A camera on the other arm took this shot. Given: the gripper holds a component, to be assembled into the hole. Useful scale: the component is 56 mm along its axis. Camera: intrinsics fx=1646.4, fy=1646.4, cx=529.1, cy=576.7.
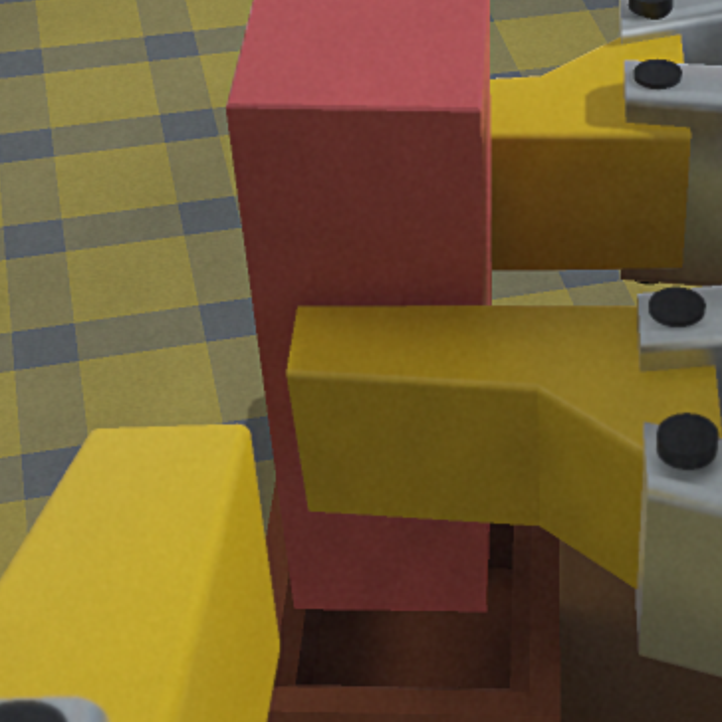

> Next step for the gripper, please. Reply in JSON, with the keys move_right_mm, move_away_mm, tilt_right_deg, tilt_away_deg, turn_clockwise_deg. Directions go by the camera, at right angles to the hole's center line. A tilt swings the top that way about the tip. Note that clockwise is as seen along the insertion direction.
{"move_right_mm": 0.9, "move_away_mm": -0.1, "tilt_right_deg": 0, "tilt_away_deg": 0, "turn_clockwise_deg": 0}
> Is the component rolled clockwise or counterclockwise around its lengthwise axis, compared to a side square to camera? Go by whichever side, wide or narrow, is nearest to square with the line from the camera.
Clockwise
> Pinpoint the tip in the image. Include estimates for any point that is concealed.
(398, 525)
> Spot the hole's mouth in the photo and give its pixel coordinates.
(409, 576)
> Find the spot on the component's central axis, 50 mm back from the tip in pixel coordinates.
(370, 97)
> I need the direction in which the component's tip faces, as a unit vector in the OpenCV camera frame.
[-0.01, 0.69, 0.73]
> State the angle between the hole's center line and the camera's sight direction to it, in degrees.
43 deg
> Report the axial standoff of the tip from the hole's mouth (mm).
8 mm
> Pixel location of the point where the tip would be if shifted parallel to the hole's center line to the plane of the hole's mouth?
(401, 576)
